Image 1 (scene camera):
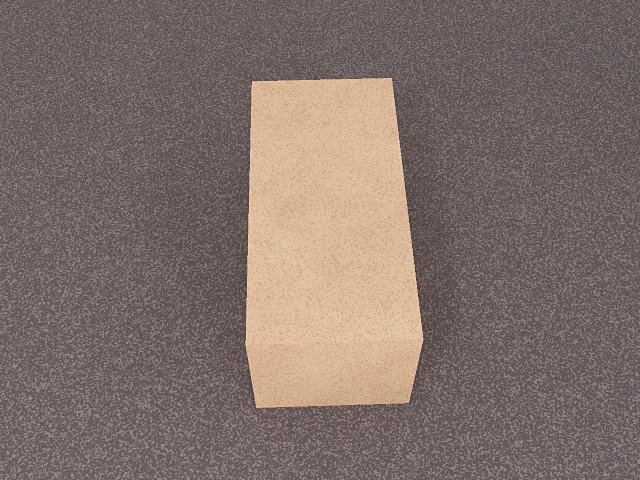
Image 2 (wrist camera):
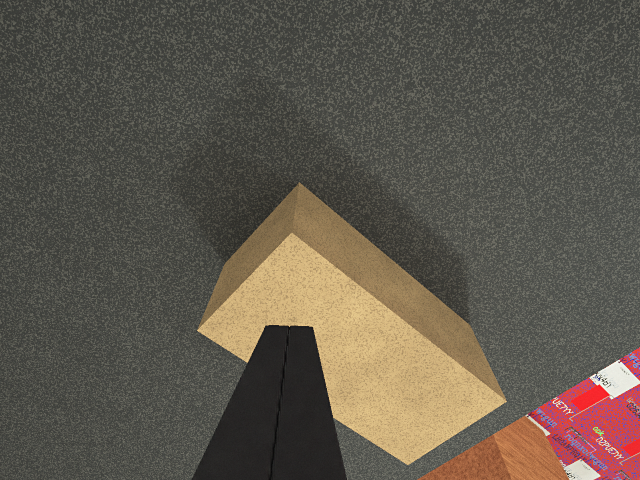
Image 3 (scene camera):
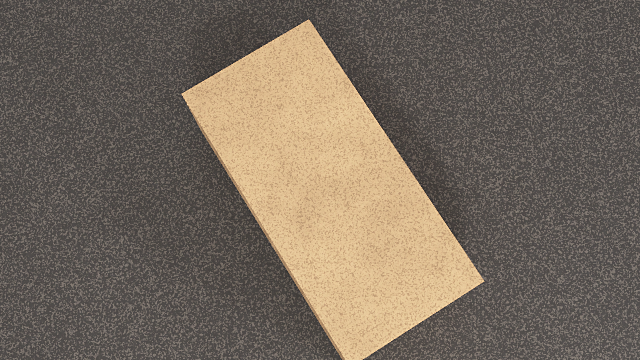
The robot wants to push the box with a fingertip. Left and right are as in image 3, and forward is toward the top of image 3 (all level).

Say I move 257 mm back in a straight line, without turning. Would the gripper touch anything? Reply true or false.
false
